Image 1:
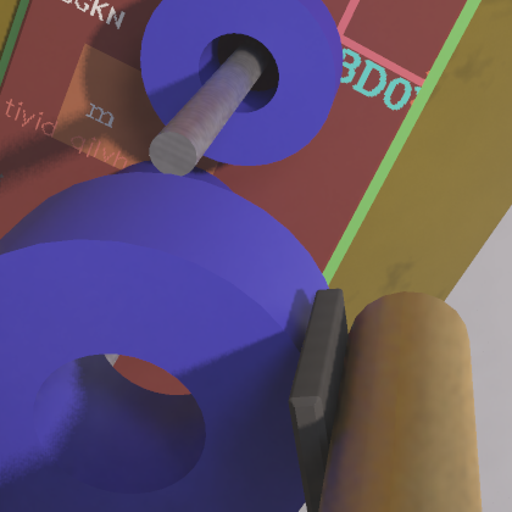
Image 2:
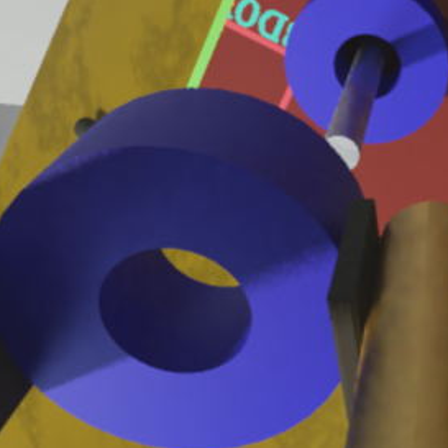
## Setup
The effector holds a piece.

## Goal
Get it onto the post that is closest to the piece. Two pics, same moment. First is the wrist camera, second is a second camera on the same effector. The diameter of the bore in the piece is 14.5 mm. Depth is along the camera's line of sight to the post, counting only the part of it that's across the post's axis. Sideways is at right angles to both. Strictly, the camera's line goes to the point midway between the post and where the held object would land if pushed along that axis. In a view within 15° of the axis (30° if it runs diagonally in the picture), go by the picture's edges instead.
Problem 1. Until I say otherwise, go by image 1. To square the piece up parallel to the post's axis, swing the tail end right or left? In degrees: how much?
0°

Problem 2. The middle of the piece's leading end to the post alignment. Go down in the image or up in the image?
Up

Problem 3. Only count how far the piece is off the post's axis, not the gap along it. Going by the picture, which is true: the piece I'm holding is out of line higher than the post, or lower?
lower

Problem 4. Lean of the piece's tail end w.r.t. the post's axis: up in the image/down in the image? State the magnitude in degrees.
0°

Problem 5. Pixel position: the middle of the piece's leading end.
(169,334)

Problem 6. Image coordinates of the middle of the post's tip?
(173,154)

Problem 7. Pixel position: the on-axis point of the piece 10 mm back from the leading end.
(142,385)

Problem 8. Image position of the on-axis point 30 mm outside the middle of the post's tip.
(104,238)

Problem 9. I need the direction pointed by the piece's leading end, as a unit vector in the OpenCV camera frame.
[-0.05, -0.46, 0.89]

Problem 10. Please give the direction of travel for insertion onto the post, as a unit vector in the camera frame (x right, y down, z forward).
[-0.05, -0.46, 0.89]

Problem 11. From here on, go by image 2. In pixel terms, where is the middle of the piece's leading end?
(219,232)

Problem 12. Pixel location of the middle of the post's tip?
(339,154)

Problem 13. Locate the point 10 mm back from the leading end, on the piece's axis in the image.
(195,277)

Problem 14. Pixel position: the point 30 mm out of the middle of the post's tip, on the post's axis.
(310,242)

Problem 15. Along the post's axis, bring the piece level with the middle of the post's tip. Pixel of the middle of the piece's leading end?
(283,115)

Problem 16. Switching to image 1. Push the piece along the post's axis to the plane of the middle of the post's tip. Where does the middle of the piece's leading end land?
(240,200)
